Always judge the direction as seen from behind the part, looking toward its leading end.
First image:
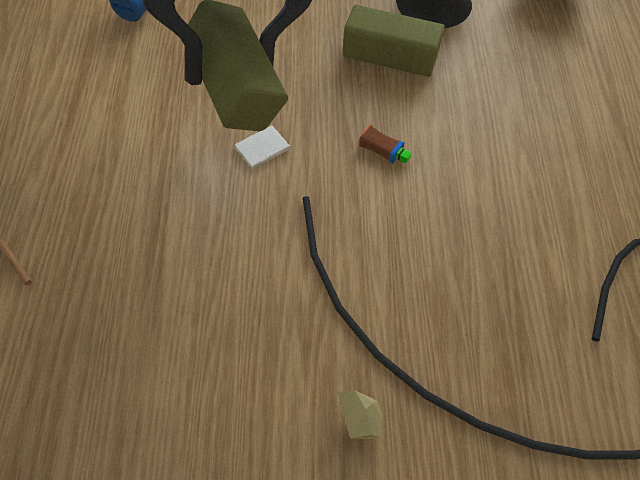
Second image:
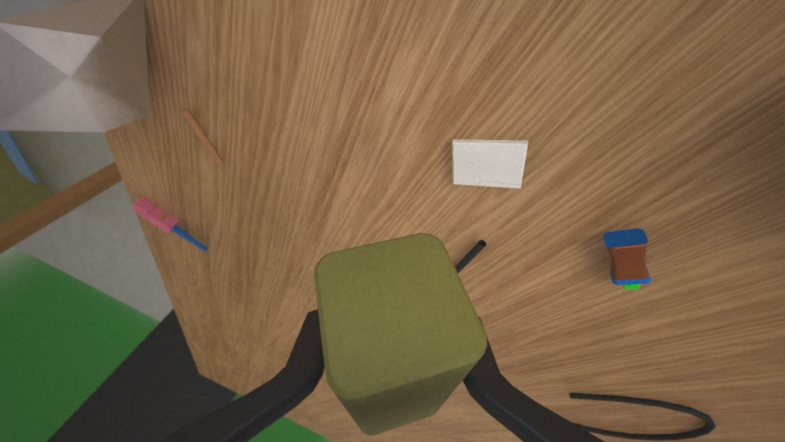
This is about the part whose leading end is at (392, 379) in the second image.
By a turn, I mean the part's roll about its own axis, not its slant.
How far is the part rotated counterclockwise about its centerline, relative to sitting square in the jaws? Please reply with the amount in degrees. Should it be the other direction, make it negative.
17
